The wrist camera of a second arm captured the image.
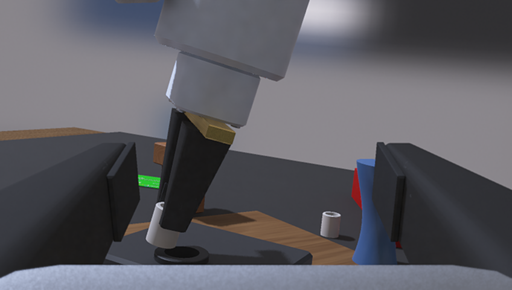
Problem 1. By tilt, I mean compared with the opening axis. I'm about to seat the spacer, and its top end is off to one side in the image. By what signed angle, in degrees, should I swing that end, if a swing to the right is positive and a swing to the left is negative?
-12°
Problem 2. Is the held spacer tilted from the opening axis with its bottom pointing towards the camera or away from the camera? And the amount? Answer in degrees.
away, 2°
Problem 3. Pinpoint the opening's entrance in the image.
[182, 251]
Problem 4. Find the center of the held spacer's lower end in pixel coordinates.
[160, 241]
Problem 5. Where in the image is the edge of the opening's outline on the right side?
[199, 252]
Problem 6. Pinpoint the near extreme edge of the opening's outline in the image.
[181, 258]
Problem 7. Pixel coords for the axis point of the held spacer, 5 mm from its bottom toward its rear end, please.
[163, 233]
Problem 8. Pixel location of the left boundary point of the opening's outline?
[164, 251]
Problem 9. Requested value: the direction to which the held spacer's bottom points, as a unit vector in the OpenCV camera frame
[-0.31, 0.94, 0.12]
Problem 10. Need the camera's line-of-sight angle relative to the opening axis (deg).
71°
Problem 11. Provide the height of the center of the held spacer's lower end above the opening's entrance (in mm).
4 mm
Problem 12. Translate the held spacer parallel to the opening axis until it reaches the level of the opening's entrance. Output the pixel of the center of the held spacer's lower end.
[160, 249]
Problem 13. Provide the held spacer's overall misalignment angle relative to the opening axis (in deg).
12°
